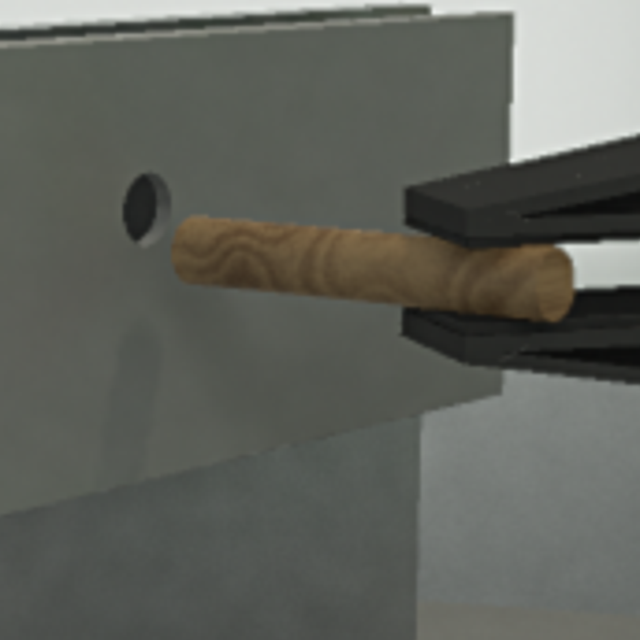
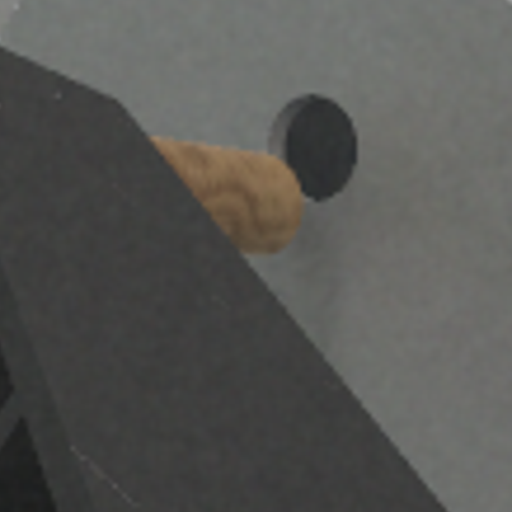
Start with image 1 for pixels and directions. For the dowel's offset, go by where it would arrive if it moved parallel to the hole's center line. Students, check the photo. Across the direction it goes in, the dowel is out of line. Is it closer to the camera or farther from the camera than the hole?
Farther

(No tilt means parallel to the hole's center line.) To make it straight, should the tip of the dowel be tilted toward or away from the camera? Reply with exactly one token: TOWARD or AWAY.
AWAY

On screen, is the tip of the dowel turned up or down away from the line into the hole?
down

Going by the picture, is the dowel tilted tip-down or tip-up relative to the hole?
tip-down

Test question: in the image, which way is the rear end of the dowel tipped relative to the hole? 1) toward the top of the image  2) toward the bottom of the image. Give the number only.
1

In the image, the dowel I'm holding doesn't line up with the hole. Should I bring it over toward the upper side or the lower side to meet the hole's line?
upper
